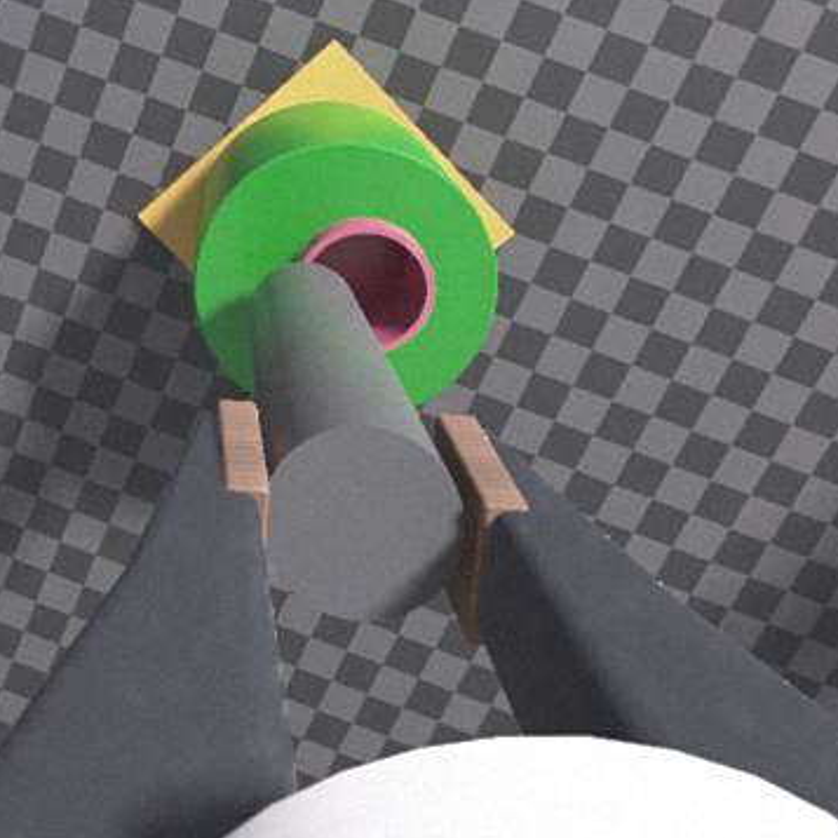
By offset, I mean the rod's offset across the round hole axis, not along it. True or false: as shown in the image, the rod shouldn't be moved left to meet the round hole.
True
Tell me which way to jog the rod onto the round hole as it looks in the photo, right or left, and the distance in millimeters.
Right, 15 millimeters
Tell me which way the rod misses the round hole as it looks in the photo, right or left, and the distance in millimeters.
Left, 15 millimeters
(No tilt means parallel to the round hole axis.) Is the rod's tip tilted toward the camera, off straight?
No.
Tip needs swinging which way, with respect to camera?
Toward the camera.
